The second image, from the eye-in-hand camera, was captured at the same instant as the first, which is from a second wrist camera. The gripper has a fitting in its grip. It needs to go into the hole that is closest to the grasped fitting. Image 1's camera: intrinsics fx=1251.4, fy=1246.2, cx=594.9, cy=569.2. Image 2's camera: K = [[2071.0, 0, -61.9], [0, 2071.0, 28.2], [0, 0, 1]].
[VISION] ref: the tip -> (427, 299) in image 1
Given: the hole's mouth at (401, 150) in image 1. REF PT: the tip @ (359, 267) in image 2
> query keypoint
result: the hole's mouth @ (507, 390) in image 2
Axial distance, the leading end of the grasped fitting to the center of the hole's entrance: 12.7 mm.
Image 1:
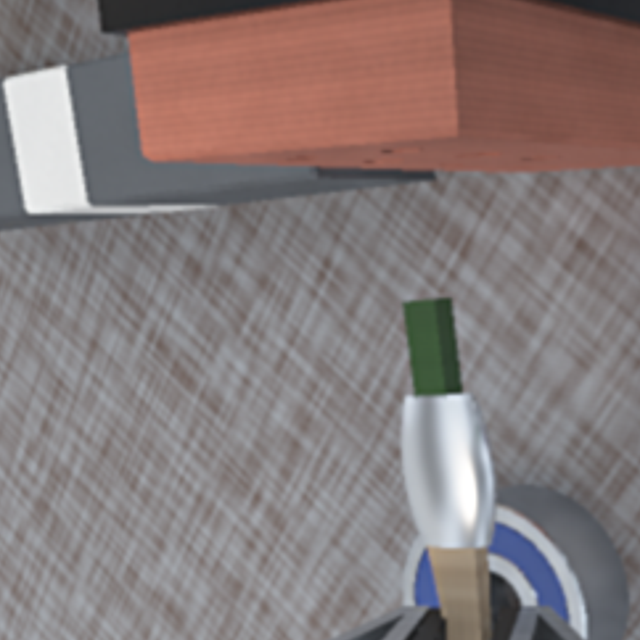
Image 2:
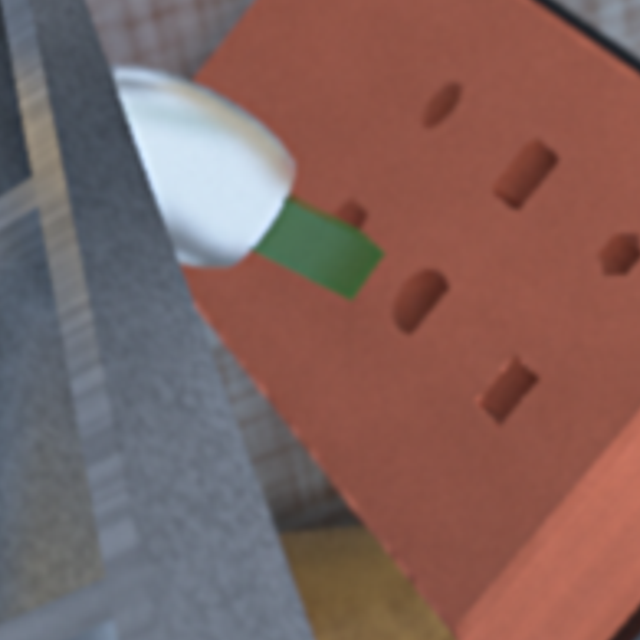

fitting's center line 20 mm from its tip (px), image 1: (453, 513)
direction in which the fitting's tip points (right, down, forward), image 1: [-0.10, -0.97, -0.23]
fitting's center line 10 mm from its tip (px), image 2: (243, 206)
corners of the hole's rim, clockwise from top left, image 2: (514, 354), (538, 378), (499, 425), (475, 401)
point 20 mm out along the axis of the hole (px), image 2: (296, 256)
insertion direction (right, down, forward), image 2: [0.75, 0.48, 0.46]
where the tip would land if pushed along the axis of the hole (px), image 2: (488, 350)
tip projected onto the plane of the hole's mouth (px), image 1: (417, 152)

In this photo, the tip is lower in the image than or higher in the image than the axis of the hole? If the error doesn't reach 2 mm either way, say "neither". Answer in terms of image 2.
neither

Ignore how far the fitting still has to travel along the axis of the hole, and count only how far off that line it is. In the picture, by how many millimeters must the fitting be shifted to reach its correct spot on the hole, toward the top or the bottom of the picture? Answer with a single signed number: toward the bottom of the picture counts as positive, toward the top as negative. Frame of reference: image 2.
+1.5 mm

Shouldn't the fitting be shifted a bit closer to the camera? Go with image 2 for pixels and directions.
Yes

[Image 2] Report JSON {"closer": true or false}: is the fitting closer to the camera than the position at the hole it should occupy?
{"closer": false}

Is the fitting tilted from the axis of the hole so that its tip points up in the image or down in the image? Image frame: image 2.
up

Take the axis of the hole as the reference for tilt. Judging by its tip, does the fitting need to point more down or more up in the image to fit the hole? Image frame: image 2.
down

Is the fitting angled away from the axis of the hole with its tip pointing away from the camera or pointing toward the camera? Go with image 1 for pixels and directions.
away

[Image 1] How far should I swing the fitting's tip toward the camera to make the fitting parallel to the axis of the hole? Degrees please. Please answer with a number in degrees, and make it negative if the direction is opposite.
3

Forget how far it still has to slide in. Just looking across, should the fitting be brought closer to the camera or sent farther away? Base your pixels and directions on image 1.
closer

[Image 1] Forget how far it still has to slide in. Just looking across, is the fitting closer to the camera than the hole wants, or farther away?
farther away
